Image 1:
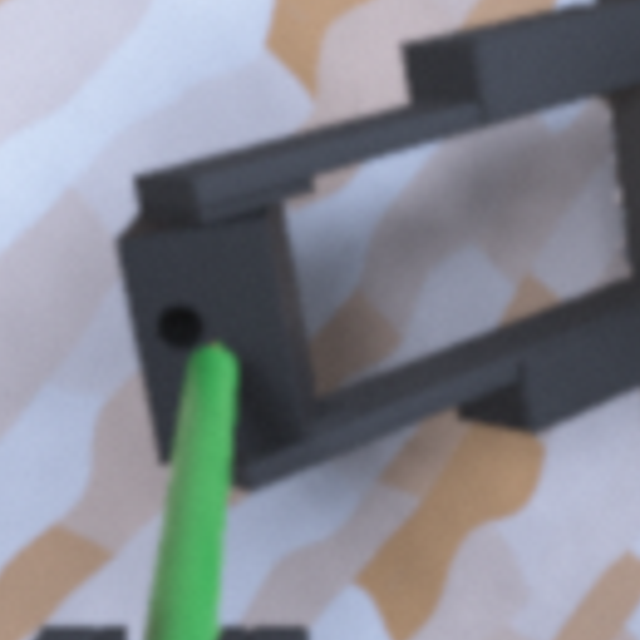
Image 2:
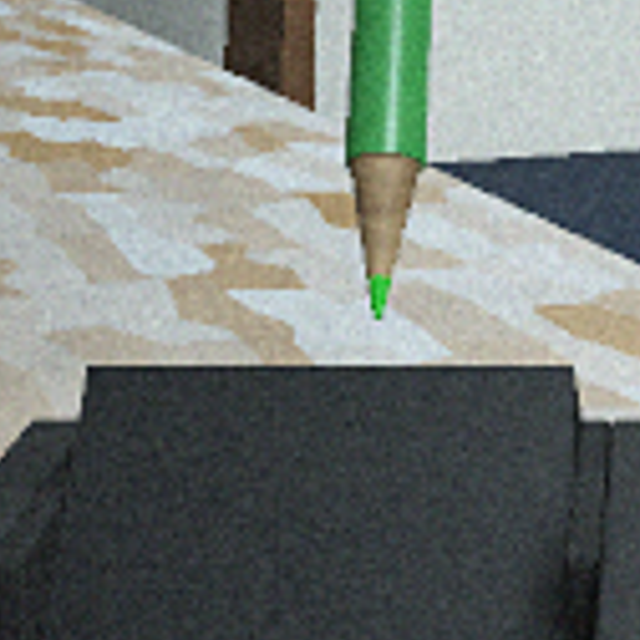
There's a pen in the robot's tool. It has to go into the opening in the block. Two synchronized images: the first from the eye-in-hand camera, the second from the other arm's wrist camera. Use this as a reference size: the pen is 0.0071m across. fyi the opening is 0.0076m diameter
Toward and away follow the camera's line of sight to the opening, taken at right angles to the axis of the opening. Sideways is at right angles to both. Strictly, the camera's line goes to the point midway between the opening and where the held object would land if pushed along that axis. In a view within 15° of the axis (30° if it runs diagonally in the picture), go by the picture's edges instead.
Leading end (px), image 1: [214, 345]
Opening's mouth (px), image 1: [180, 327]
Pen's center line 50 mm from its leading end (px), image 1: [202, 450]
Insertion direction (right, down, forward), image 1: [-0.04, -0.23, 0.97]
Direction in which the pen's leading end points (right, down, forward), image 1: [-0.12, -0.23, 0.96]
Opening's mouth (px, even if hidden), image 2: [404, 423]
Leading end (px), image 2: [377, 318]
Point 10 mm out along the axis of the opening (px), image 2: [411, 313]
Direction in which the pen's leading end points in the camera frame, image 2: [0.01, 0.93, -0.38]
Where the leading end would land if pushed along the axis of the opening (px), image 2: [370, 402]
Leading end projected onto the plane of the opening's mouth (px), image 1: [220, 333]
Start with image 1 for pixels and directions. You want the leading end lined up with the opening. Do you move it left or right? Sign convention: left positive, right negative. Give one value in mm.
6.1
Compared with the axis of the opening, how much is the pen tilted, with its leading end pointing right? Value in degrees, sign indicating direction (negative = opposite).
-4
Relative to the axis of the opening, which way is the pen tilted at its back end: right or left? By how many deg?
Right, 4 degrees
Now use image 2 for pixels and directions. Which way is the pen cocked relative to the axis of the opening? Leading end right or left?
Right
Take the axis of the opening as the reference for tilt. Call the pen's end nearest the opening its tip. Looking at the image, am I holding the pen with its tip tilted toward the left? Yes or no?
No
